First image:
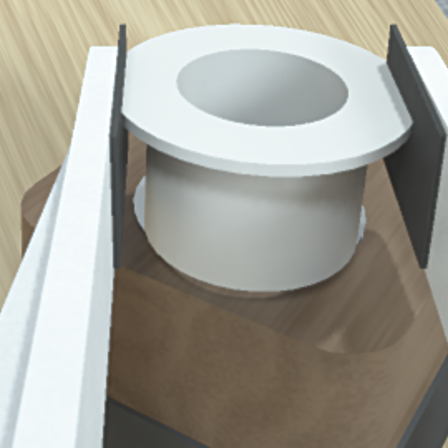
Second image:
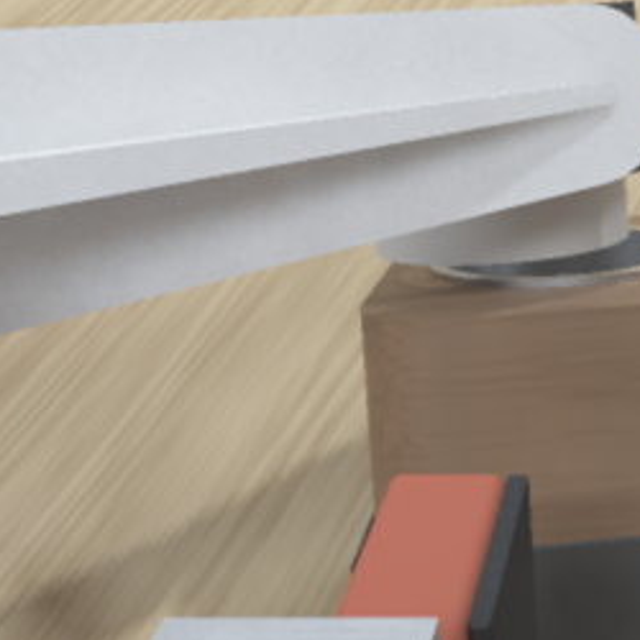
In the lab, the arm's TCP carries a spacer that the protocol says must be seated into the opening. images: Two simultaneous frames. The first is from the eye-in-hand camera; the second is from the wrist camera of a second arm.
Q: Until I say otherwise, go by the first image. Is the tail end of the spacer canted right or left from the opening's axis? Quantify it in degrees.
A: 0 degrees
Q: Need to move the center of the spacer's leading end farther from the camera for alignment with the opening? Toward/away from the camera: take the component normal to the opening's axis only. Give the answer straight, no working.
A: Yes
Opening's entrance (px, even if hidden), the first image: (249, 204)
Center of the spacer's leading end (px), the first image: (250, 224)
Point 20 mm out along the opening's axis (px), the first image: (257, 108)
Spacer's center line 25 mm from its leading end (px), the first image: (260, 96)
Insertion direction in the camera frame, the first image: [-0.04, 0.90, 0.42]
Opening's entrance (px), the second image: (571, 250)
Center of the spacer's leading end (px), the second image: (503, 241)
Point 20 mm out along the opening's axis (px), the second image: (563, 119)
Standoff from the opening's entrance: 0.0030 m
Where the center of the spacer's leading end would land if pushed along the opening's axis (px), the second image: (505, 261)
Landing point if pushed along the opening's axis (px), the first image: (248, 238)
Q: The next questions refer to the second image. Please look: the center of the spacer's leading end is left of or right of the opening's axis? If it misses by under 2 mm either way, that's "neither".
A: Left
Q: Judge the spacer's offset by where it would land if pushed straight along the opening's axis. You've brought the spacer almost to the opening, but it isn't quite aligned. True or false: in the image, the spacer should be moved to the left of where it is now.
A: False
